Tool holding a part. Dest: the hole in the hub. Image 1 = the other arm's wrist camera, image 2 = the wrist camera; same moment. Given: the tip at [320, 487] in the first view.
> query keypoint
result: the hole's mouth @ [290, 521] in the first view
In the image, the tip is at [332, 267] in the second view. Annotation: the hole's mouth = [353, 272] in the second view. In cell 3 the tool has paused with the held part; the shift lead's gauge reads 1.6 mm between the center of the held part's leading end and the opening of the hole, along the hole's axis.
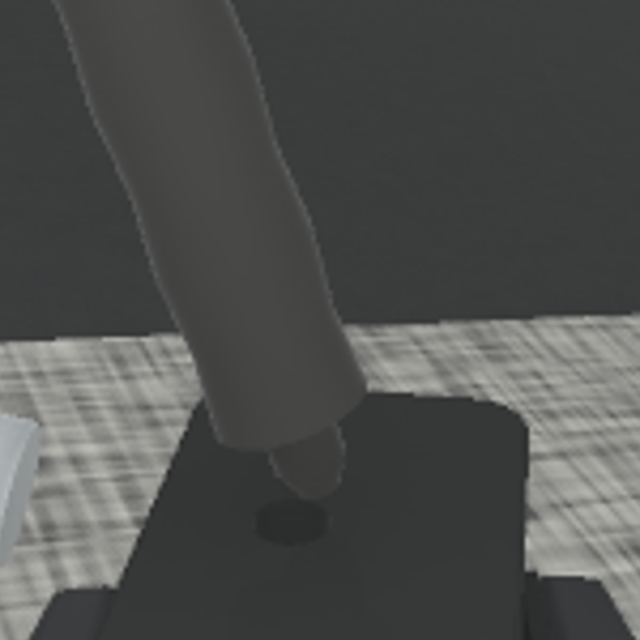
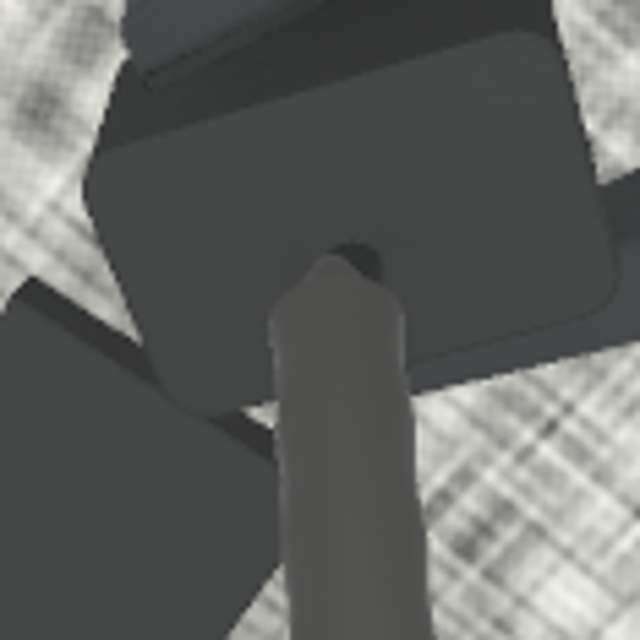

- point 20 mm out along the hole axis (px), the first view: [287, 149]
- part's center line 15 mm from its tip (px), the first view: [222, 219]
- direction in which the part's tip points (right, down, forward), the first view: [0.31, 0.90, 0.31]
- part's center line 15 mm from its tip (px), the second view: [347, 455]
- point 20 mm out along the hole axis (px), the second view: [351, 436]
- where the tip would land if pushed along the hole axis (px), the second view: [332, 256]
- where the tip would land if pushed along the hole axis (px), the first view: [320, 513]

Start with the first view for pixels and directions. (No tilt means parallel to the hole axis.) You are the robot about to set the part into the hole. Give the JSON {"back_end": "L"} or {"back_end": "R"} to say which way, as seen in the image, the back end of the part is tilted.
{"back_end": "L"}

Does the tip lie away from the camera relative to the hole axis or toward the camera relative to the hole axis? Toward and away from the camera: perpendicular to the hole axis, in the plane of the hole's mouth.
away

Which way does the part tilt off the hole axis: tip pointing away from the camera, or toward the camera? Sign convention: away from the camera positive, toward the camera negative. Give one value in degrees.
-5
